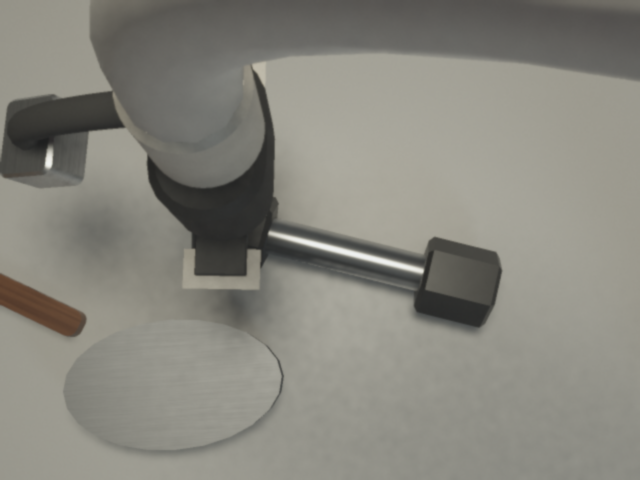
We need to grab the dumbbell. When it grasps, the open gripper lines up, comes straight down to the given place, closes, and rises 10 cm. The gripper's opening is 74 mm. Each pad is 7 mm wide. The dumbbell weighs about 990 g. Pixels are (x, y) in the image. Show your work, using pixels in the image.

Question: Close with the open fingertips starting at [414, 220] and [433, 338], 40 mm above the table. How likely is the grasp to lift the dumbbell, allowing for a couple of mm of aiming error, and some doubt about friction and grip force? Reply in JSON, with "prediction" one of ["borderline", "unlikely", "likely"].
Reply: Way in: clear.
The fingers overlap it by 4 mm from their tips.
They meet a corner or a slope.
That's too steep for friction to hold.
Answer: {"prediction": "unlikely"}
